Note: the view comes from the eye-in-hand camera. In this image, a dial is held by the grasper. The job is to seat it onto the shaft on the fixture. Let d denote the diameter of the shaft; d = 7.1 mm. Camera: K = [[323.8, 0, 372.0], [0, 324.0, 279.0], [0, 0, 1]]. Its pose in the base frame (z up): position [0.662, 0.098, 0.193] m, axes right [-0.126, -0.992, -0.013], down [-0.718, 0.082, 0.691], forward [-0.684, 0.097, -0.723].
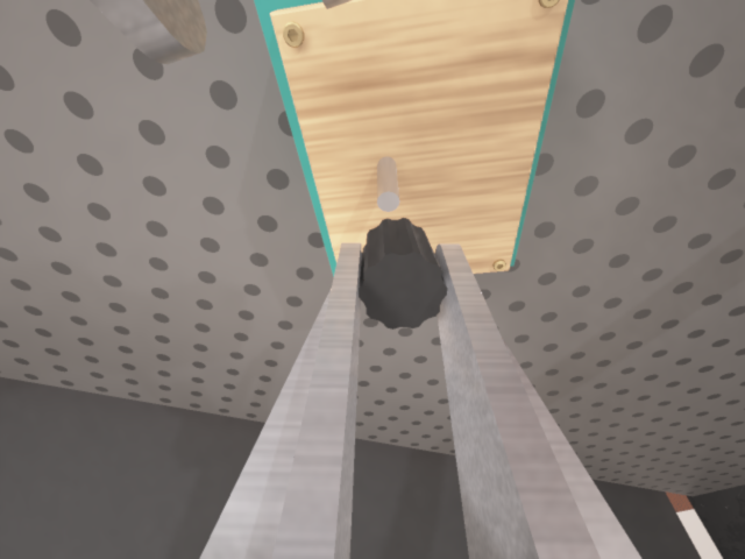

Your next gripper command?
Tilt the dial's rear end 18 deg farther from the camera, pivoting on its leading end. Shift the dial 1.4 mm left and 4.3 mm farther from the camera. Then slide it straight on.
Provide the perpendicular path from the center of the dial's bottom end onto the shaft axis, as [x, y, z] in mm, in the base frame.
[-4.3, 1.6, 0.0]
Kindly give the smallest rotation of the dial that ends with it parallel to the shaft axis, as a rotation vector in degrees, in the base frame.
[-2, -18, 0]
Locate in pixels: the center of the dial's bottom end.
(395,249)
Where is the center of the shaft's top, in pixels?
(388,202)
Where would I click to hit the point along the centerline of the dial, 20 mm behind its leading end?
(402,288)
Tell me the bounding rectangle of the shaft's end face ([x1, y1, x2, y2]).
[377, 191, 399, 211]
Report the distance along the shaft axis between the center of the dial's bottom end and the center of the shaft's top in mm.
29.5 mm
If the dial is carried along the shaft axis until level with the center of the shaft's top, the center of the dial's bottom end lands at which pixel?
(392,189)
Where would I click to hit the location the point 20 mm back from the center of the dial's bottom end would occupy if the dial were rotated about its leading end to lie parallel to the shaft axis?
(399,313)
